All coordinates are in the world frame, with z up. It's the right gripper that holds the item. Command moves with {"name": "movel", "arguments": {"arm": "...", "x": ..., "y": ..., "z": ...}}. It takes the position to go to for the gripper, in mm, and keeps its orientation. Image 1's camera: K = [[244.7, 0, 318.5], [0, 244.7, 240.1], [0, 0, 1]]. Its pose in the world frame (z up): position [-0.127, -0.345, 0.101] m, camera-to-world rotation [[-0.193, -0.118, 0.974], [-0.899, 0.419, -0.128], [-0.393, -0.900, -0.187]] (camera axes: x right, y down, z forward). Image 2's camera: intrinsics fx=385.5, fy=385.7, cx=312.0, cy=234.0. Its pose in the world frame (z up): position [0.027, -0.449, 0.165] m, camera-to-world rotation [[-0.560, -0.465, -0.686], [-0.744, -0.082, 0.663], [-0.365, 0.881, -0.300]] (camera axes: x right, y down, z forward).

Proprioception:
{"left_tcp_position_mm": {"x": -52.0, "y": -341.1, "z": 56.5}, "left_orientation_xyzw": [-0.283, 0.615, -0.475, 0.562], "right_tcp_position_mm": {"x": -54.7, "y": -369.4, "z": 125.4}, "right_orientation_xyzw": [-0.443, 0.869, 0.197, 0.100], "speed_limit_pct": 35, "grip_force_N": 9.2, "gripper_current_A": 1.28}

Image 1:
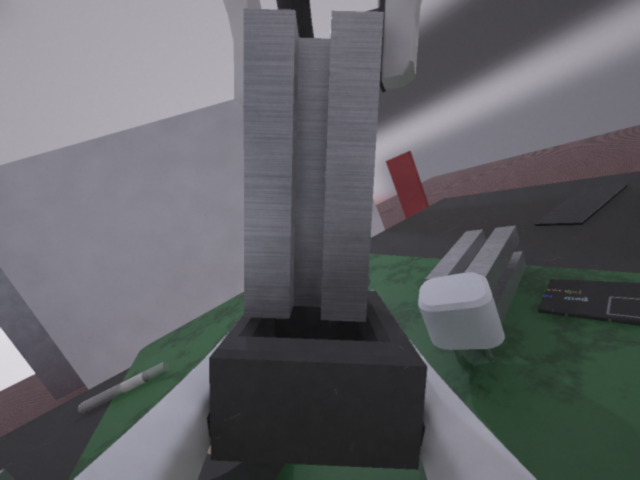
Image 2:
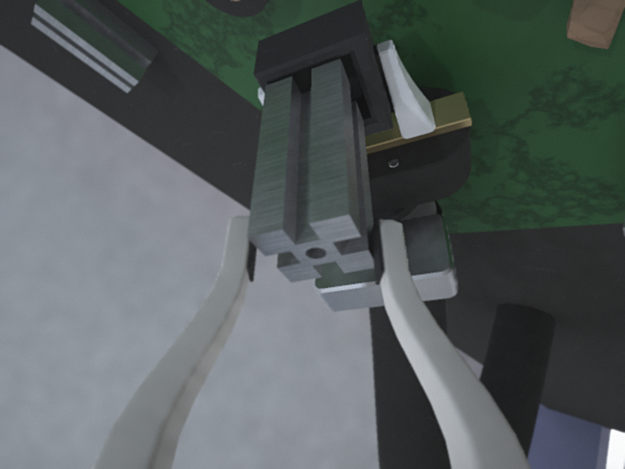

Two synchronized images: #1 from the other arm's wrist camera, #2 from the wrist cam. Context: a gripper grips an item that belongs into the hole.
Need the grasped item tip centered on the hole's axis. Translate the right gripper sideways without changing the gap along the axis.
{"name": "movel", "arguments": {"arm": "right", "x": -57.6, "y": -371.3, "z": 124.5}}
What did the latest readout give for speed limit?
35%
